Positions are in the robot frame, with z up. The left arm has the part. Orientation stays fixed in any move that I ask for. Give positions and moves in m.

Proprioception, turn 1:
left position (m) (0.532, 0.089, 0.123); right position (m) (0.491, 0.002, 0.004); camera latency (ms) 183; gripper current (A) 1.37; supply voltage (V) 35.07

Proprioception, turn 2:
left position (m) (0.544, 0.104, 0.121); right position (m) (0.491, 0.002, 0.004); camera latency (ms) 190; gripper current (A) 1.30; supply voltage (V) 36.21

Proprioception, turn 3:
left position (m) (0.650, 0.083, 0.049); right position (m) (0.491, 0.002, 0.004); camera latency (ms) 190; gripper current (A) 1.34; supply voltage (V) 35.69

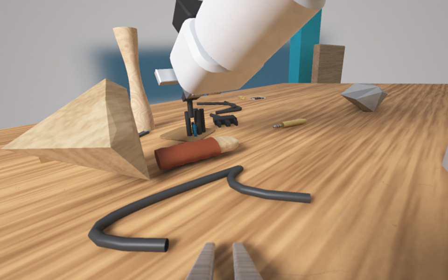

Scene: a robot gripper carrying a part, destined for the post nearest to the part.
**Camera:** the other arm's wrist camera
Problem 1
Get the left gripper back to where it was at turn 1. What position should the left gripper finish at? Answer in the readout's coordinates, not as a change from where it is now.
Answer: (0.532, 0.089, 0.123)
